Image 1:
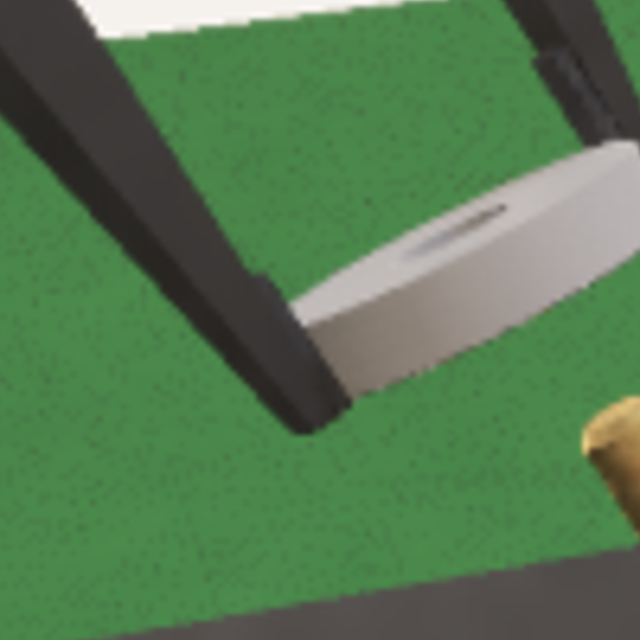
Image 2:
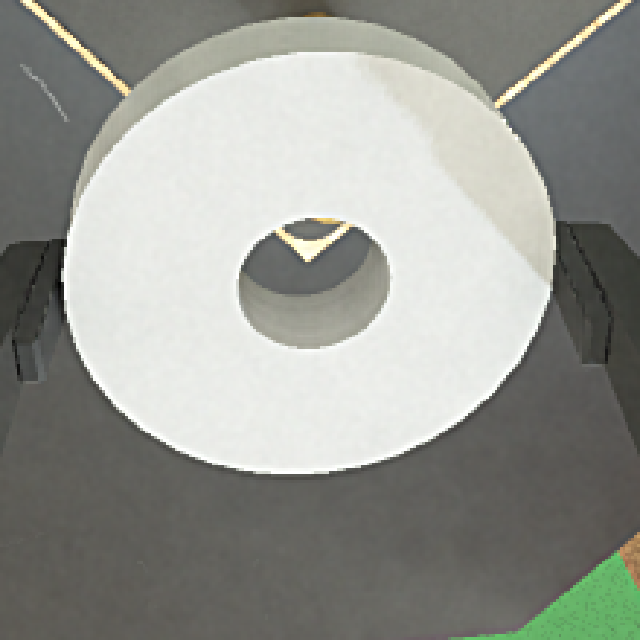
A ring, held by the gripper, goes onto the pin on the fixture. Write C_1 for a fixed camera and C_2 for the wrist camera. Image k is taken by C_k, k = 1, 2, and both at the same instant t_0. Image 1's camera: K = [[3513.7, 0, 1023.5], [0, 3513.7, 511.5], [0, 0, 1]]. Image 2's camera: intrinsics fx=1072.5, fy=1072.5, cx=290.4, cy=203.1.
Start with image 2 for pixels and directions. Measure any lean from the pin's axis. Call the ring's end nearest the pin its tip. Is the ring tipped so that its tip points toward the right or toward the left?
Its tip points toward the left.

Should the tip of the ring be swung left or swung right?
It should be swung right.

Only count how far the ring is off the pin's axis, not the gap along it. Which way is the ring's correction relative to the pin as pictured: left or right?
Right

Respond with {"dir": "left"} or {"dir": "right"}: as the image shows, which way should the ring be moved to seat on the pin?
{"dir": "right"}

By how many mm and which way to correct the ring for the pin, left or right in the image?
3.8 mm right

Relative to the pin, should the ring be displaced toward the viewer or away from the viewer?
Away from the viewer

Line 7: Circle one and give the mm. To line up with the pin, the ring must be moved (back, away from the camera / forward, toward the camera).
Back, away from the camera, 4.4 mm

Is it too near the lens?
Yes
